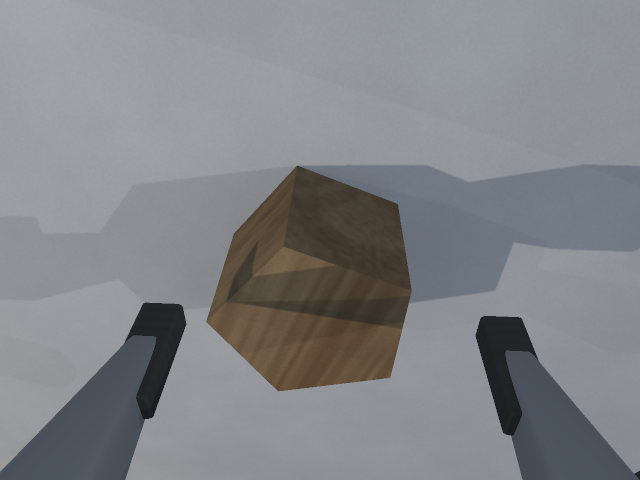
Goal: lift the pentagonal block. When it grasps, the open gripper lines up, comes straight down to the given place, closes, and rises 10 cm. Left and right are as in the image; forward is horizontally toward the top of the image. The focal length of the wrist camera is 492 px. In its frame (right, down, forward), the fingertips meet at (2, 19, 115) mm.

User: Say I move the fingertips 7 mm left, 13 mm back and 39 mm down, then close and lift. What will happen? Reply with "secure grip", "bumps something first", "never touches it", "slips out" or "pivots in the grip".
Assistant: secure grip

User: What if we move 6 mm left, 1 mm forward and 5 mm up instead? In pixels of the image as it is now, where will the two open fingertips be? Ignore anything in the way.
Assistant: (152, 327) and (455, 339)

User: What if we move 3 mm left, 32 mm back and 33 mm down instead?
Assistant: (217, 312) and (426, 320)

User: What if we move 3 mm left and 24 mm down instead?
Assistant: (198, 251) and (447, 260)
